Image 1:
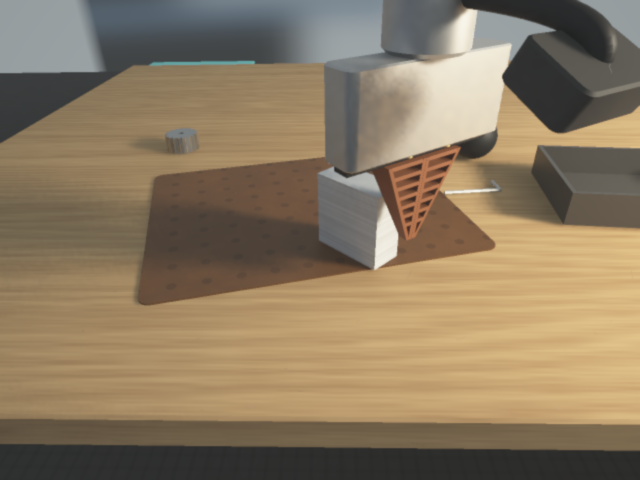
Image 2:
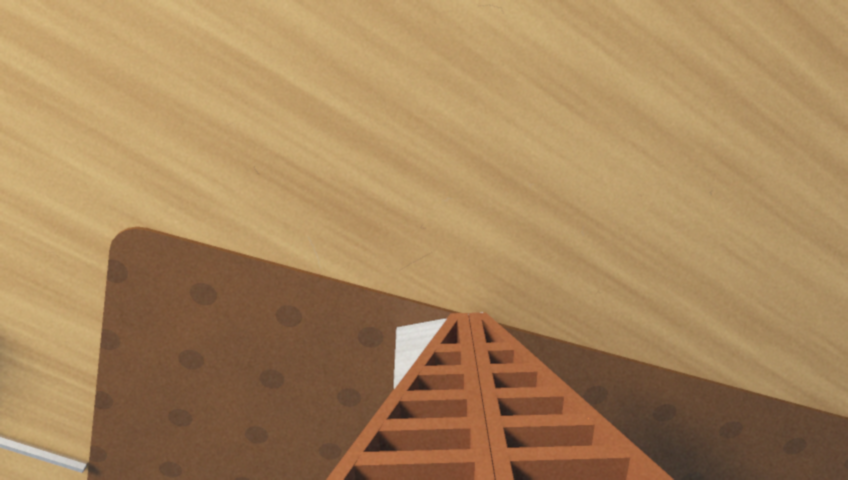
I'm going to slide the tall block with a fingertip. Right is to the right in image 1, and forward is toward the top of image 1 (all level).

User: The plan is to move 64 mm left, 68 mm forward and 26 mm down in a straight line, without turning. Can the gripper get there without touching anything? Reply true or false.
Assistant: false
